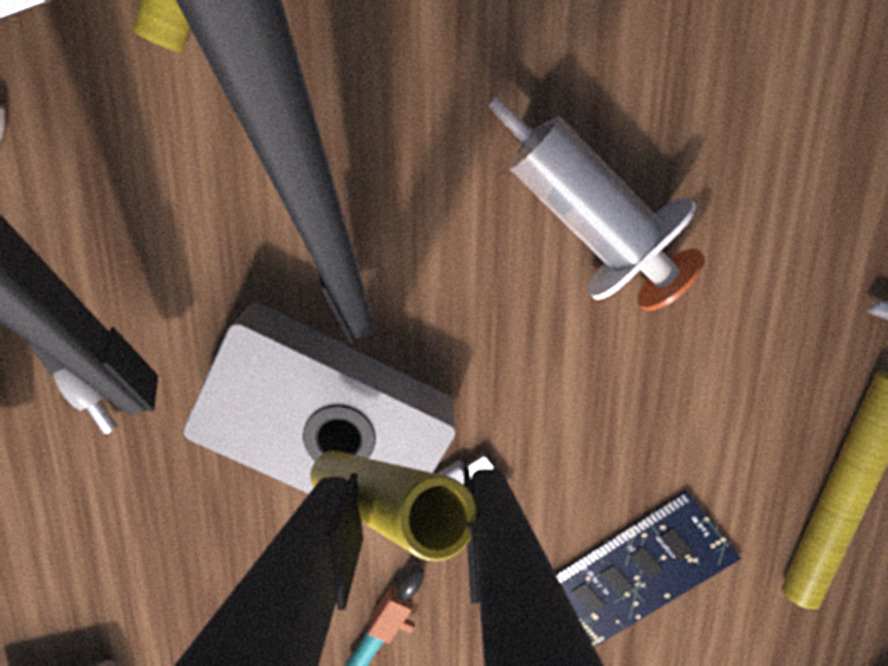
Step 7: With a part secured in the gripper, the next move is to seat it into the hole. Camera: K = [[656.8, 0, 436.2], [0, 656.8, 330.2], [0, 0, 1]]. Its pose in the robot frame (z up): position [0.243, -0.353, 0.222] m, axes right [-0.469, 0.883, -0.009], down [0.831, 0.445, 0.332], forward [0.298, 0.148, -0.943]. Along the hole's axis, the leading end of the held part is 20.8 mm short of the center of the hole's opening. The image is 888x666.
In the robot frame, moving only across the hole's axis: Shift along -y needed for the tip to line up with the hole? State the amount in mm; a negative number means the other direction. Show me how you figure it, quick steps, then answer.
Move right ≈ -1.6 mm, along [-0.18, 0.98, 0.00]
Move farther from the camera ≈ -0.5 mm, along [0.98, 0.18, 0.00]
y: -1.6 × 0.98 + -0.5 × 0.18 = -1.7 mm
So: 1.7
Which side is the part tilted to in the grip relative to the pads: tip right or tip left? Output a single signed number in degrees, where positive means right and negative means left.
-22
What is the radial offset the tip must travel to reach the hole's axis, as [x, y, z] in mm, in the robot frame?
[-0.2, -1.7, 0.0]
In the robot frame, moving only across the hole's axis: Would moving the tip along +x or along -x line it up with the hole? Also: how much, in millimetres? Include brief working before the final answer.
Move right ≈ -1.6 mm, along [-0.18, 0.98, 0.00]
Move farther from the camera ≈ -0.5 mm, along [0.98, 0.18, 0.00]
x: -1.6 × -0.18 + -0.5 × 0.98 = -0.2 mm
So: 0.2 mm -x
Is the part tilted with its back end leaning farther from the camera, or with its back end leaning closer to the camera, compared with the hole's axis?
closer
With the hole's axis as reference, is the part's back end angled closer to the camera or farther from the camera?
closer
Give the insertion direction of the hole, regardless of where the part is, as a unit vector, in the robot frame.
[0.00, 0.00, -1.00]
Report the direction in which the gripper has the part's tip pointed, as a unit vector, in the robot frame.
[0.54, -0.10, -0.83]
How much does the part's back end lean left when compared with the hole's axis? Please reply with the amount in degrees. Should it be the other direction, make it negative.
-11
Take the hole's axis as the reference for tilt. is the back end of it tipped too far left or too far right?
right
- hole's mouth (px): (338, 439)
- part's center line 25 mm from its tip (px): (350, 482)
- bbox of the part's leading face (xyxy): [309, 451, 356, 499]
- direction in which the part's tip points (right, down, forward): [-0.34, 0.13, 0.93]
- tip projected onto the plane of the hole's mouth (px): (343, 441)
